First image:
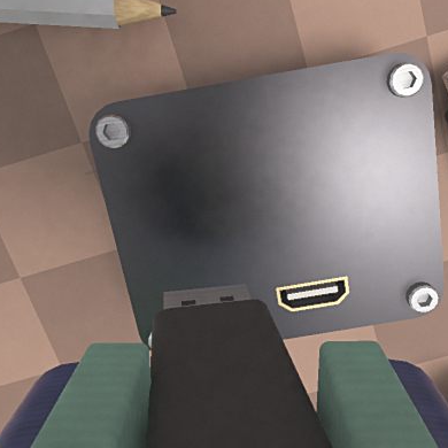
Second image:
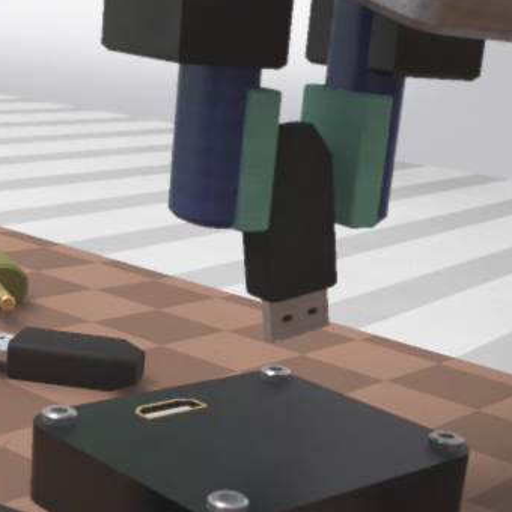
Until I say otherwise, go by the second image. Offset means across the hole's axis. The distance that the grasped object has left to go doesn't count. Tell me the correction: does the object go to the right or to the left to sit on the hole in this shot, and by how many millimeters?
To the left, 23.5 millimeters

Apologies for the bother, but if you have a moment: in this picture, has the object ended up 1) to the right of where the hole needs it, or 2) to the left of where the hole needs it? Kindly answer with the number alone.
1

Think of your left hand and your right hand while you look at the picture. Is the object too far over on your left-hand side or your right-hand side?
It's too far over on the right-hand side.

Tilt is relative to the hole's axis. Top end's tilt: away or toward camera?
toward

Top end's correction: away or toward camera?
away

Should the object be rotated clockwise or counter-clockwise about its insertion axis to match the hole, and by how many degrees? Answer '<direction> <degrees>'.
counter-clockwise 9.9

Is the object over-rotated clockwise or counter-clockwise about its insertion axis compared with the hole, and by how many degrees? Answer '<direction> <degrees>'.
clockwise 9.9

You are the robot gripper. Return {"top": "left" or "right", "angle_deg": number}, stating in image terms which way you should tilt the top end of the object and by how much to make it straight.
{"top": "right", "angle_deg": 9.2}

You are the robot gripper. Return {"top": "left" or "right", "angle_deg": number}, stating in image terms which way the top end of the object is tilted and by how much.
{"top": "left", "angle_deg": 9.2}

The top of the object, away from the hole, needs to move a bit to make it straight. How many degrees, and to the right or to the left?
9.2° to the right

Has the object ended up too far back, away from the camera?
Yes

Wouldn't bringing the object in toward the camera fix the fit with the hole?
Yes
